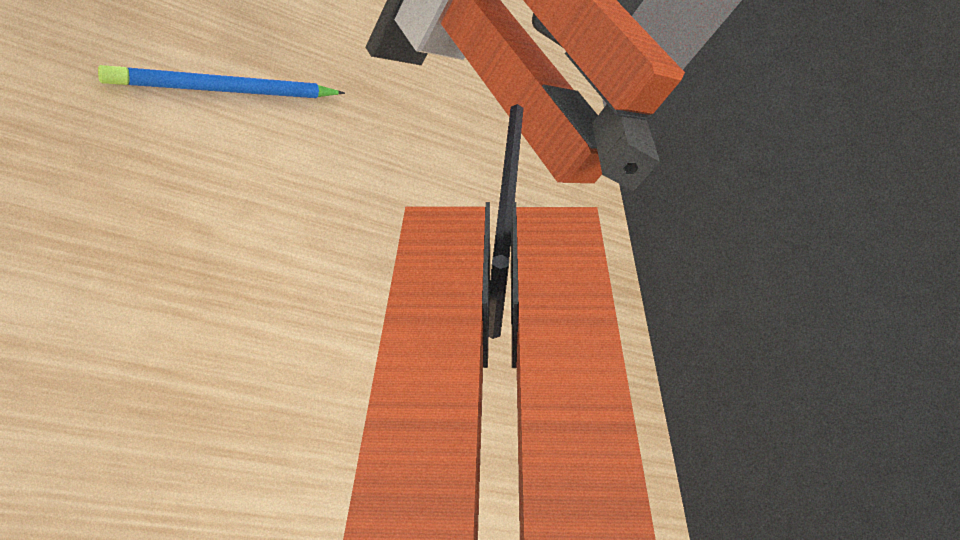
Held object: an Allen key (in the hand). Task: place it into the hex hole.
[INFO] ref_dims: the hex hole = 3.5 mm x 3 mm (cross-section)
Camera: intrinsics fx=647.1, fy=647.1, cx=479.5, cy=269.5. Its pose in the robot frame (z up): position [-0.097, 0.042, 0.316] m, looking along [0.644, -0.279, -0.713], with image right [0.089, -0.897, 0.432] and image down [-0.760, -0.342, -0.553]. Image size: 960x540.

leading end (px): [516, 110]
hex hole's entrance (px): [630, 168]
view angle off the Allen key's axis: 32 deg
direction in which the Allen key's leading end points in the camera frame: [0.10, -0.71, 0.69]
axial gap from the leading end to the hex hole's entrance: 1 mm
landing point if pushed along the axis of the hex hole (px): [516, 108]

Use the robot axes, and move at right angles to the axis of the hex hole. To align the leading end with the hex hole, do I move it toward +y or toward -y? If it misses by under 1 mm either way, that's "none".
-y

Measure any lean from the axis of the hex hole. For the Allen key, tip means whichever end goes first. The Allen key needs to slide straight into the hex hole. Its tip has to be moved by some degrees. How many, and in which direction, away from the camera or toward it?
2 degrees, away from the camera.

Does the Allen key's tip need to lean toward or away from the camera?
It needs to lean away from the camera.

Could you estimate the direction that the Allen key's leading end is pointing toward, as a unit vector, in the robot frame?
[1.00, -0.04, -0.06]

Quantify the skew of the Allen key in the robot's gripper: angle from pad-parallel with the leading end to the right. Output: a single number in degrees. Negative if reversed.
4

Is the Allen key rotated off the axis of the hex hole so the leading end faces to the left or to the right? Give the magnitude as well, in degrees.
5 deg right

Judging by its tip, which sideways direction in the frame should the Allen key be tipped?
Left

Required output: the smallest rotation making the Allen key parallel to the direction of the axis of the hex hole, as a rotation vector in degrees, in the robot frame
[0, 5, 2]

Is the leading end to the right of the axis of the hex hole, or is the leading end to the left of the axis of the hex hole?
left

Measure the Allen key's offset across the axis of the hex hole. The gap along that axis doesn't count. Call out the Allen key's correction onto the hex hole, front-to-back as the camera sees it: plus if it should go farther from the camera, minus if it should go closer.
+20 mm

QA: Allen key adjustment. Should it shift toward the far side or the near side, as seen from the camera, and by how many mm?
Far side, 20 mm

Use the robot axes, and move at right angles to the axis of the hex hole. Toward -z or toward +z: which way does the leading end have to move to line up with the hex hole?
-z
